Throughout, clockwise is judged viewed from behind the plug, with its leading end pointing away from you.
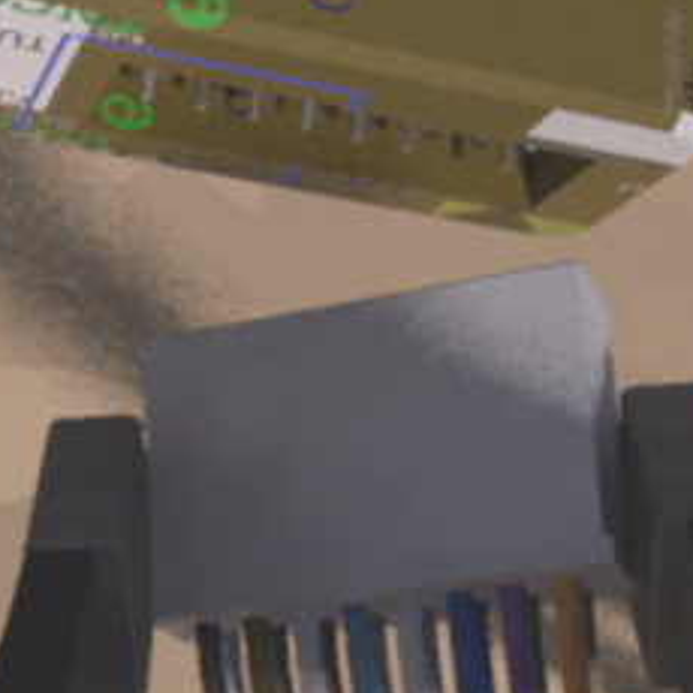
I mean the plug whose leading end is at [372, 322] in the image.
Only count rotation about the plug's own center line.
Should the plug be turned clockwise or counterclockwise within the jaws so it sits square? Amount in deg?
clockwise, 18°
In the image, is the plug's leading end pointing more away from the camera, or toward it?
away
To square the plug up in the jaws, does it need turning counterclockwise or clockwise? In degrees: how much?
clockwise, 18°
